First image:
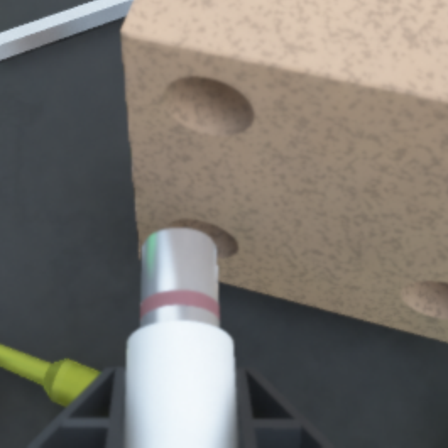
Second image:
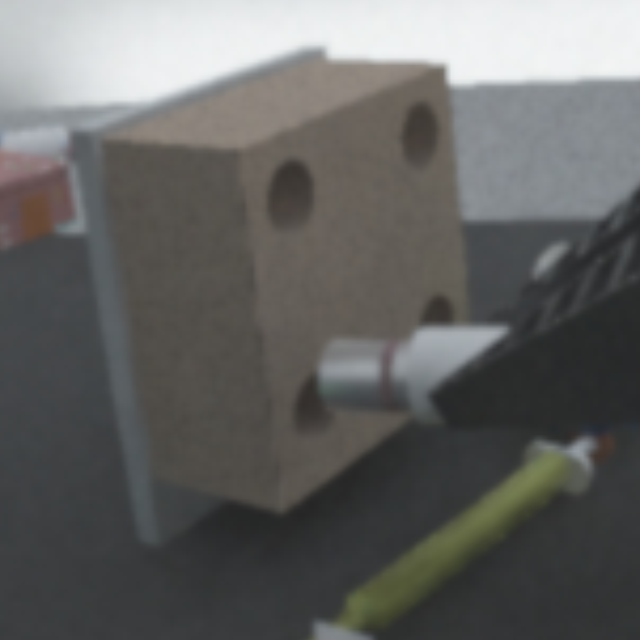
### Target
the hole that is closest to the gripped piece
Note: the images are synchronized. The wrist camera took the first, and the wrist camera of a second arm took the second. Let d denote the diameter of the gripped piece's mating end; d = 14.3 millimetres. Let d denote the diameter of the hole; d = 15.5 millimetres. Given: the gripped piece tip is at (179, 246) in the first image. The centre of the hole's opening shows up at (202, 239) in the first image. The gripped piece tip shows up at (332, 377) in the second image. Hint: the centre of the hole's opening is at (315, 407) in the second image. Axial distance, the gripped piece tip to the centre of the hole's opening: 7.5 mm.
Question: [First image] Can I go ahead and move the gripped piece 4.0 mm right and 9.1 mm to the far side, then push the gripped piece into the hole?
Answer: Not yet. Swing the gripped piece's back end 15° left and 6° to the far side, pivoting on its tip. Then make that move, and guide it straight in.
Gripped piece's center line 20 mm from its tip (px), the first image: (180, 348)
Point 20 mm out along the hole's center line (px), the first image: (176, 331)
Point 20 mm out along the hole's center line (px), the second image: (395, 424)
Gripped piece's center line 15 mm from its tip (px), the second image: (401, 376)
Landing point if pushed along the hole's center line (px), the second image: (302, 371)
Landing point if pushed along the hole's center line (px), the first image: (188, 213)
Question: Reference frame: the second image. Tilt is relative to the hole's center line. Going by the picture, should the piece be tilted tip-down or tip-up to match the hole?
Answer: tip-up
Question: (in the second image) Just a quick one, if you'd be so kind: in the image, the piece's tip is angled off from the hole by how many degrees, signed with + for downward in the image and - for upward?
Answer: +11°
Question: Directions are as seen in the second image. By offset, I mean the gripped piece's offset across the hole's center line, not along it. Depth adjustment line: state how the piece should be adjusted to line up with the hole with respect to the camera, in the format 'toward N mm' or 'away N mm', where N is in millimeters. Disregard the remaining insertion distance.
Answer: away 7.3 mm
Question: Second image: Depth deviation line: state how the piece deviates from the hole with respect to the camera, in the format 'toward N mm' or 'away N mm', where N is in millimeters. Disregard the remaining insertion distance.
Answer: toward 7.3 mm
